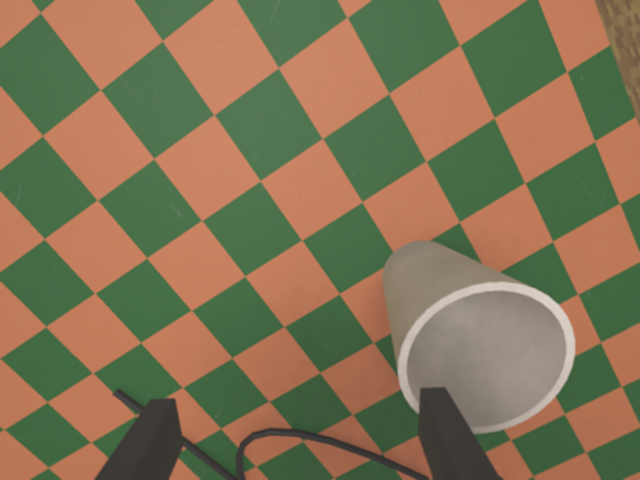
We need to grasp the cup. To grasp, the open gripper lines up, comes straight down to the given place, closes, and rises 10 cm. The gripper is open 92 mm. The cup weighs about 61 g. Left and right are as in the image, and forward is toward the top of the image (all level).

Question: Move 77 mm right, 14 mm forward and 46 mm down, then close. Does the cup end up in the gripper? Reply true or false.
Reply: true

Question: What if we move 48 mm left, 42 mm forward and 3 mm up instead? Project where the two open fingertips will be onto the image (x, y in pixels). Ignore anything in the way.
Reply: [18, 331] and [289, 320]

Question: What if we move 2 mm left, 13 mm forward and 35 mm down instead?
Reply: [199, 341] and [394, 333]

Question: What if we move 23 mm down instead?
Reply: [199, 381] and [403, 372]

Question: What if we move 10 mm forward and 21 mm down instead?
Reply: [195, 365] and [406, 356]

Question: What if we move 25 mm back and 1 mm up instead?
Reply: [186, 474] and [414, 464]

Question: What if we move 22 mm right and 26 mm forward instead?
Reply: [233, 364] and [485, 354]

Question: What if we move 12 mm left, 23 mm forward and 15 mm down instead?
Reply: [156, 347] and [383, 338]
